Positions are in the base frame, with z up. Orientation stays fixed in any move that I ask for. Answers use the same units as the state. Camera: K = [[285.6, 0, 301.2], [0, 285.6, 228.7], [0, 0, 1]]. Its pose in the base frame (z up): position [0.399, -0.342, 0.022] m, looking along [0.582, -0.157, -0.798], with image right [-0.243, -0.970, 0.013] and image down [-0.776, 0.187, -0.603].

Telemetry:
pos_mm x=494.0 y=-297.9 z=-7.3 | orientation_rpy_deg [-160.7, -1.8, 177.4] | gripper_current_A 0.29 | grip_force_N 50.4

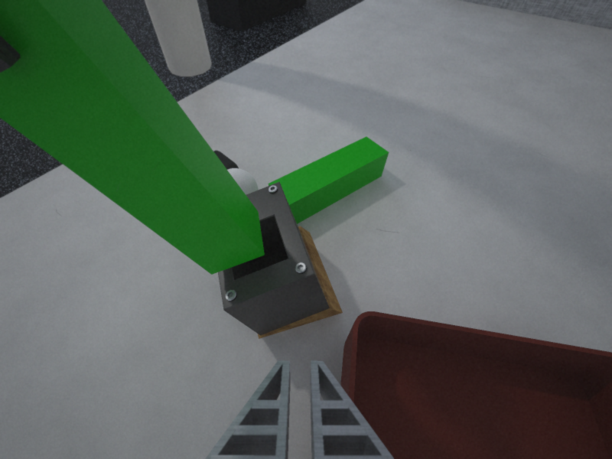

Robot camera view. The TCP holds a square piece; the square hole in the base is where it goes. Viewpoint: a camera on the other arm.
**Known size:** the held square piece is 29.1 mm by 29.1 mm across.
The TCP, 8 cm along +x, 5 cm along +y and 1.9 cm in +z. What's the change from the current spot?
x=80.0 y=50.0 z=19.0
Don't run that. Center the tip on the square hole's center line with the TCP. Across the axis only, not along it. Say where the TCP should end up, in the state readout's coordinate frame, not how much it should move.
x=494.4 y=-304.7 z=-5.6
